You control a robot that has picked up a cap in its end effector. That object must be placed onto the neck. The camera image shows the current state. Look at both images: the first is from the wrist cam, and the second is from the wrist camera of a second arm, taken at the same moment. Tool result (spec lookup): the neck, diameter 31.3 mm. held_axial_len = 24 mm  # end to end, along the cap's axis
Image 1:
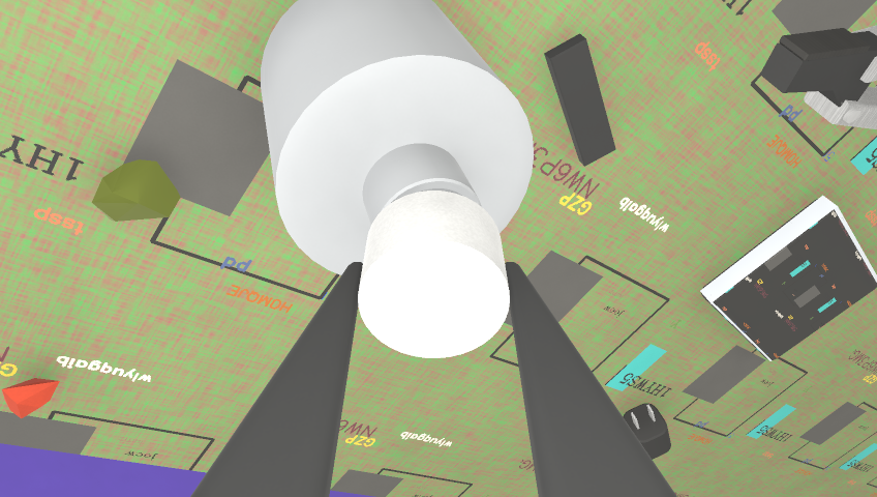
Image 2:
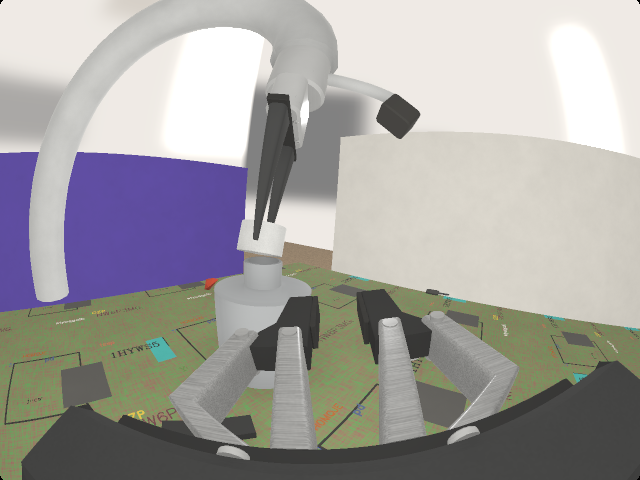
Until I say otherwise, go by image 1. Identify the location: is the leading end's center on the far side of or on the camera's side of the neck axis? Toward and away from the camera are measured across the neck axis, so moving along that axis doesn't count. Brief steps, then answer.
Image 1: leading end at [433, 249], neck at [430, 227]
Image 2: leading end at [259, 253], neck at [263, 260]
Let g be the gap along the axis, d the offset away from image 1's camera, and s the offset to the right in image 1
s ≈ -1.6 mm
In image 1 it looks 6.0 mm out along the axis: 0.64 g + 0.77 d + 0.01 s = 6.0
In image 2 it looks 5.5 mm out along the axis: 0.97 g - 0.03 d - 0.22 s = 5.5
Solving: g = 5.4 mm, d = 3.3 mm
=> far side
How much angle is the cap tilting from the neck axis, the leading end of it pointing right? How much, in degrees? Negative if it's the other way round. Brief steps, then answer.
Leading end at [433, 249]
20 mm back along its center line: [433, 294]
If it were straight, that would be at [454, 297]
The difference has a component of 17.9 px left
At about 3.96 px/mm, that's 17.9 / 3.96 = 4.5 mm
Its rear end leans asin(4.5 / 20) = 13° that way, so its leading end points right
=> 13
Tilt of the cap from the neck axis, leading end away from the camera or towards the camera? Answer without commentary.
away
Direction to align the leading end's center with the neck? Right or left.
right
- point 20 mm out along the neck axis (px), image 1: [450, 272]
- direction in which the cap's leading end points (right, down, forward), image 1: [0.00, -0.57, 0.82]
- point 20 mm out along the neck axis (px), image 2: [264, 235]
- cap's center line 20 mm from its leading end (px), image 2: [263, 229]
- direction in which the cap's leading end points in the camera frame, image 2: [-0.15, 0.98, -0.14]
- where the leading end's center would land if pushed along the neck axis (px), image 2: [259, 259]
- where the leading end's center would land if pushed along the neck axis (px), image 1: [428, 237]
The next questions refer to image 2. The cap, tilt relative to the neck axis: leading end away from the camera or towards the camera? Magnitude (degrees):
towards, 14°
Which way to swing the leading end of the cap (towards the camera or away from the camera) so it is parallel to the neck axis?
away
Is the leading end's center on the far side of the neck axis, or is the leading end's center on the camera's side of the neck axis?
far side
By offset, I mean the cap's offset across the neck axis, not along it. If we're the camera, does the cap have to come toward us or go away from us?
toward us
